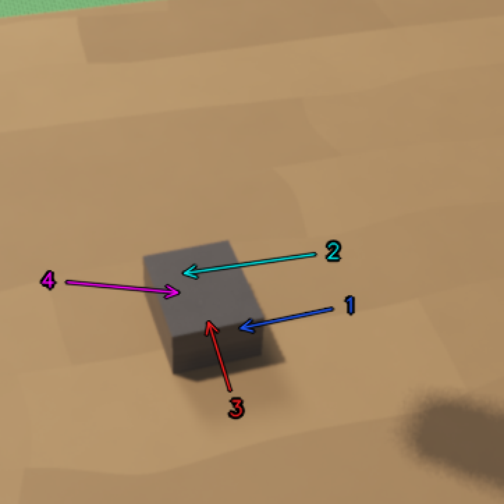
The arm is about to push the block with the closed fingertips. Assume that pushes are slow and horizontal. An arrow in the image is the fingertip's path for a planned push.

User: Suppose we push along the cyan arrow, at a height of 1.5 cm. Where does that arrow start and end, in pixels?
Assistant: From [314, 254] to [184, 273]

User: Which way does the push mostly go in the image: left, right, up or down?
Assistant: left

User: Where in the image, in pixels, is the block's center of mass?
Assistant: [201, 305]

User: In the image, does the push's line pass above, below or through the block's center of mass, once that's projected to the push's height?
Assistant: Above it

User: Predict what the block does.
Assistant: It slides, and turns counterclockwise by about 55° (seen from above).
